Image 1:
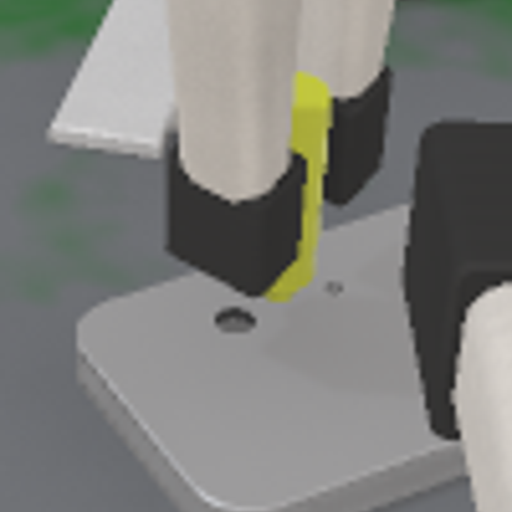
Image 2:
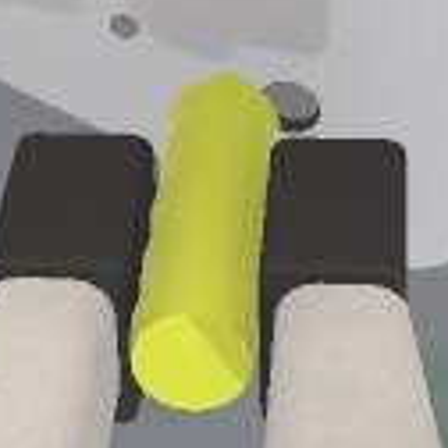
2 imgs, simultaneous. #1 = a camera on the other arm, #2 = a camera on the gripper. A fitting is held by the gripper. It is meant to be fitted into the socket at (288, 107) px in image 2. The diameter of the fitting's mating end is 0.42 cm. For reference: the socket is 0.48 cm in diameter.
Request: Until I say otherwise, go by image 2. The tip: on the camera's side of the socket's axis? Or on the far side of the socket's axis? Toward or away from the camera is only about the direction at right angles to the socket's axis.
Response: camera's side

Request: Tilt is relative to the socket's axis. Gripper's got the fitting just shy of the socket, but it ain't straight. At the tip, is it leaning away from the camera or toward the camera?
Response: Away

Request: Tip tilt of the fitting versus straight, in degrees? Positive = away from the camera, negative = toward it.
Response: +8.5°

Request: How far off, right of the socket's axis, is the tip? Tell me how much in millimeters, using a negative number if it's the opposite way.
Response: -4.9

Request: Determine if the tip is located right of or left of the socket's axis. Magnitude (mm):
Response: 4.9 mm left

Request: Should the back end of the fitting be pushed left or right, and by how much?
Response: Left, 6.9°

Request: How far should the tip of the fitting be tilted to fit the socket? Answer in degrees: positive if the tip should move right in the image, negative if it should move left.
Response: +6.9°
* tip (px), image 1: (279, 291)
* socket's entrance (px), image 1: (235, 320)
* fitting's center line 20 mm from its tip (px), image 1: (288, 181)
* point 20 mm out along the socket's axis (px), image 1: (242, 192)
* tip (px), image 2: (227, 94)
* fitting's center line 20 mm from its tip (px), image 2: (208, 238)
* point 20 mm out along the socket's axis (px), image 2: (234, 267)
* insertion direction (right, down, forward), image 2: [0.17, -0.66, 0.73]
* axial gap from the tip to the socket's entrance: 4.1 mm
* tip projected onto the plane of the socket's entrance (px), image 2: (239, 64)
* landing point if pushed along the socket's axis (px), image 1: (277, 316)
